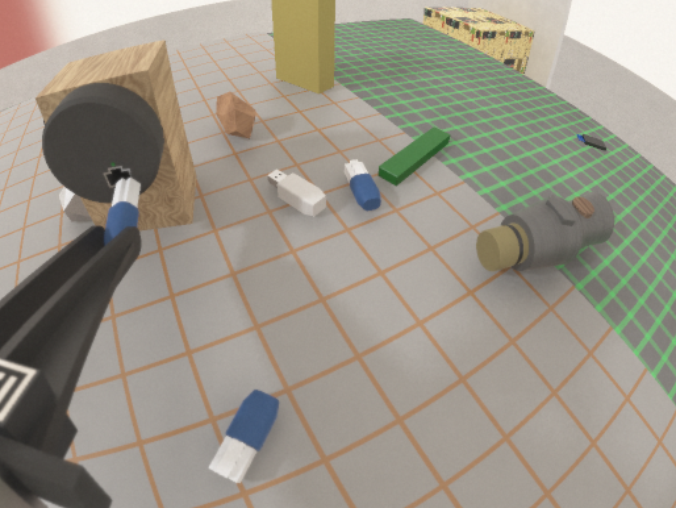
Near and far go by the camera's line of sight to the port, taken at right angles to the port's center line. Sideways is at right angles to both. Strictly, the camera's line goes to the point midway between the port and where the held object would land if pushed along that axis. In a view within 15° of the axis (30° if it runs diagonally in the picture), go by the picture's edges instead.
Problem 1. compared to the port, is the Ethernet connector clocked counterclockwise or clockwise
counterclockwise

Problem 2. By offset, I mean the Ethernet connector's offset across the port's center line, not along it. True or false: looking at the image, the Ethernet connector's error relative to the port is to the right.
True

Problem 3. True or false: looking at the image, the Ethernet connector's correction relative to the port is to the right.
False

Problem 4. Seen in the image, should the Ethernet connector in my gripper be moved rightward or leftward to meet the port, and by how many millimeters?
Leftward, 5.4 mm

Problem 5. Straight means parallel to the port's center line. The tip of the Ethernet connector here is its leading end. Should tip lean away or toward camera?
away

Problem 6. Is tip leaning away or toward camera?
toward

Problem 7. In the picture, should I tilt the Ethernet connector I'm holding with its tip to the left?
No

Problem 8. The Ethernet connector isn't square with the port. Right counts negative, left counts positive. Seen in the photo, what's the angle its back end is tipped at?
-5°

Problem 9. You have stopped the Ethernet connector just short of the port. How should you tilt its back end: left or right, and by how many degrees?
Left, 5°

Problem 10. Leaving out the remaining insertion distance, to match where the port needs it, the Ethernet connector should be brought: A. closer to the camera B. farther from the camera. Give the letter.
A

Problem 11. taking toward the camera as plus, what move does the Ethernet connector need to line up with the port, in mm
+1.8 mm
